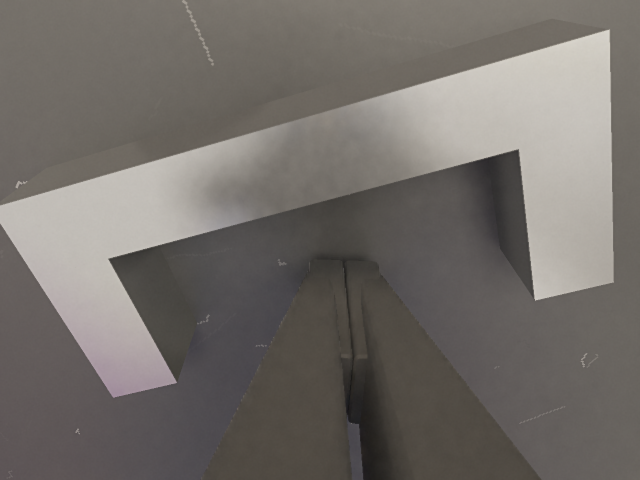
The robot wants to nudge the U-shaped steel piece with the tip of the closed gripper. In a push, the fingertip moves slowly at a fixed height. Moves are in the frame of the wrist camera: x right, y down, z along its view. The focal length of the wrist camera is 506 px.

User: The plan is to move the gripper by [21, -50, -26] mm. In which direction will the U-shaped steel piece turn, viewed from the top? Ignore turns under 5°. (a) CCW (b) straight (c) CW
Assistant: a

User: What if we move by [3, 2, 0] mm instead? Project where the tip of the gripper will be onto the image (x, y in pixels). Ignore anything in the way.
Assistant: [353, 298]
